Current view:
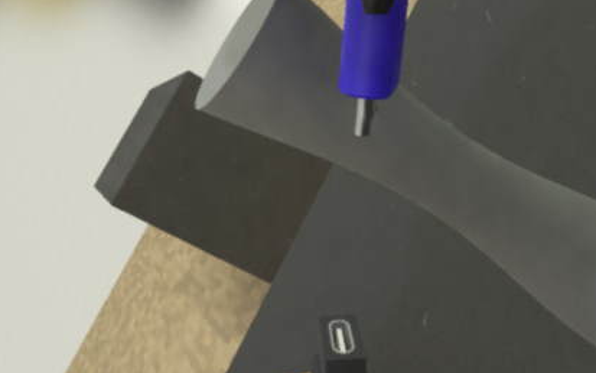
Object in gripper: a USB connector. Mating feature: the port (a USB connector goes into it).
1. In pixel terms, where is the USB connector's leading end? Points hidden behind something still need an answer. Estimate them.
[365, 130]

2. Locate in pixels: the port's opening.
[341, 336]

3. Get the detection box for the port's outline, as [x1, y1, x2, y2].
[330, 321, 352, 352]

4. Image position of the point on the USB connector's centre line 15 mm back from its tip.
[374, 39]

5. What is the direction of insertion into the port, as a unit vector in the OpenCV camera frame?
[-0.01, 0.94, 0.34]

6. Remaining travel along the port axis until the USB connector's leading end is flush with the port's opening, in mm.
33.8 mm

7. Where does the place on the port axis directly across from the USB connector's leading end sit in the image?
[342, 148]

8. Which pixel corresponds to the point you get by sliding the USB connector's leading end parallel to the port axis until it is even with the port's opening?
[361, 307]

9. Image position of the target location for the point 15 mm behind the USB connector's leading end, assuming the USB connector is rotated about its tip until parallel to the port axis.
[367, 39]

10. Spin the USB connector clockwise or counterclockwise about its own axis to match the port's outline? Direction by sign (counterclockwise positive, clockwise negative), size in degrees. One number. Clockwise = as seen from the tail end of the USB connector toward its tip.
+20

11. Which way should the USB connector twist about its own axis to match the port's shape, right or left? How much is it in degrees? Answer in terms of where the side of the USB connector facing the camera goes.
right, 20 degrees

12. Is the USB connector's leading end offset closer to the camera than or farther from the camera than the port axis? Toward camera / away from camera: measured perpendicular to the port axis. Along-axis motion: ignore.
farther

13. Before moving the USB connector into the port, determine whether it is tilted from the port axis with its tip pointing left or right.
left

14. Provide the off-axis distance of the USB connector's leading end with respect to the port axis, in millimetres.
9.6 mm
